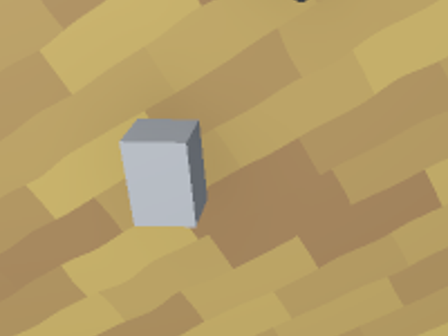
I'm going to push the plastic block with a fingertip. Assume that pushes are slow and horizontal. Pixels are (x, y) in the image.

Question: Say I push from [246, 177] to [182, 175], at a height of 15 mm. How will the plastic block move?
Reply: It slides along with almost no turn.

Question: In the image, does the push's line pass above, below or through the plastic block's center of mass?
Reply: Through it

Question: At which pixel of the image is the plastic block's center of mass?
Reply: [166, 172]

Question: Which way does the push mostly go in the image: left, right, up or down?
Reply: left
